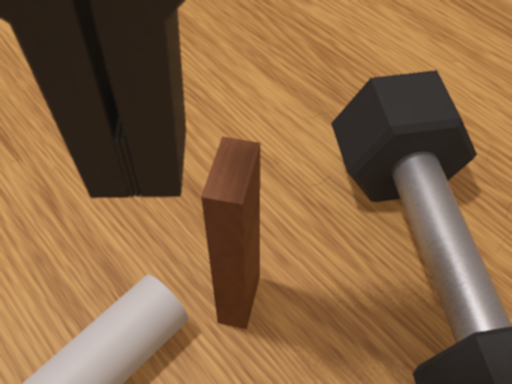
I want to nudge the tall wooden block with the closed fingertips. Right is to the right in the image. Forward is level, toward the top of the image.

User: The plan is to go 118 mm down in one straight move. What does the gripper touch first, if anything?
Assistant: Nothing
